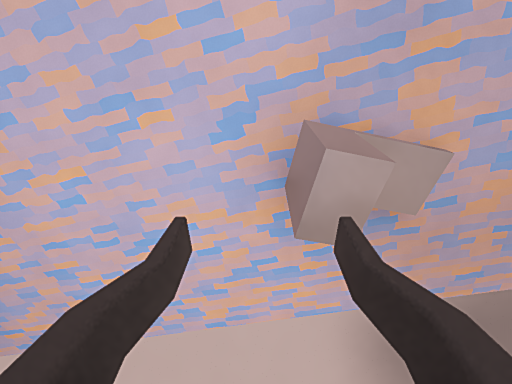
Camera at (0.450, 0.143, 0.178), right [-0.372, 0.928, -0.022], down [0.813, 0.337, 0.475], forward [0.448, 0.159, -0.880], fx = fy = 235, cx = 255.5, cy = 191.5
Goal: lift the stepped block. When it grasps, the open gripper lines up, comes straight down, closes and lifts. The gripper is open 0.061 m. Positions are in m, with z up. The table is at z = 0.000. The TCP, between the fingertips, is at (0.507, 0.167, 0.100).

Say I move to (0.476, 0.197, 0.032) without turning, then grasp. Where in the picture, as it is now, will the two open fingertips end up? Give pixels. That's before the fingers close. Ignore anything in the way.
(277, 145) and (374, 144)

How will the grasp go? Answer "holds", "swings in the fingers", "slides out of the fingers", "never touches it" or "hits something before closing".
holds

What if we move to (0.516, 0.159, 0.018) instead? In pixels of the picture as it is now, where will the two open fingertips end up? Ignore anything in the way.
(207, 169) and (290, 169)

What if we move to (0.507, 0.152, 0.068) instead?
(179, 188) and (294, 187)
